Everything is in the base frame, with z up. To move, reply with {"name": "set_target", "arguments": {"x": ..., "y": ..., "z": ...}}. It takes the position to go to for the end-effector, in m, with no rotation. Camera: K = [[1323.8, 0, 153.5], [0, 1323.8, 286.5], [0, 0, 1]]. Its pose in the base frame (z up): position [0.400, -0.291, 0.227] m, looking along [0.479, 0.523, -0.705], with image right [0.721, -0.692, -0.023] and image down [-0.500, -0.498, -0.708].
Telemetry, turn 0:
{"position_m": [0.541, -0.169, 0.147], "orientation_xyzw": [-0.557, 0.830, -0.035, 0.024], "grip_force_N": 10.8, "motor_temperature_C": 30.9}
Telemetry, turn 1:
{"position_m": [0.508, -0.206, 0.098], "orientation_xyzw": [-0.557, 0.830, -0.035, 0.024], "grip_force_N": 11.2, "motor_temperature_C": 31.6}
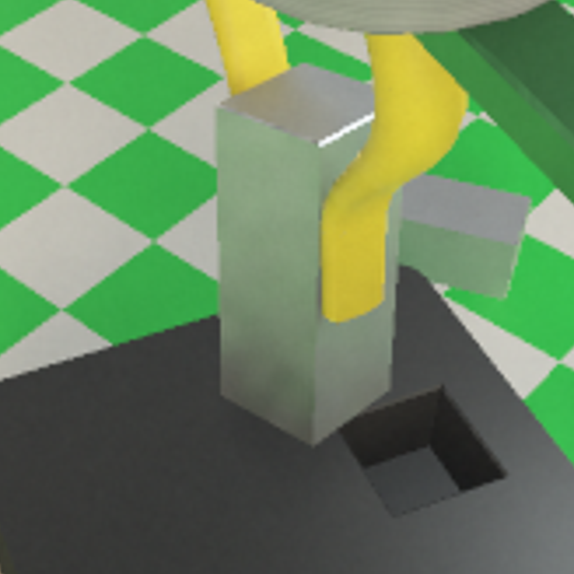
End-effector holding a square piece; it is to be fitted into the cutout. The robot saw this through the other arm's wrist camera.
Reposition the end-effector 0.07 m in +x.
{"name": "set_target", "arguments": {"x": 0.578, "y": -0.206, "z": 0.098}}

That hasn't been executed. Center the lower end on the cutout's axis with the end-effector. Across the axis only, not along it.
{"name": "set_target", "arguments": {"x": 0.515, "y": -0.223, "z": 0.098}}

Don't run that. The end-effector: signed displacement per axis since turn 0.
[-0.033, -0.037, -0.049]
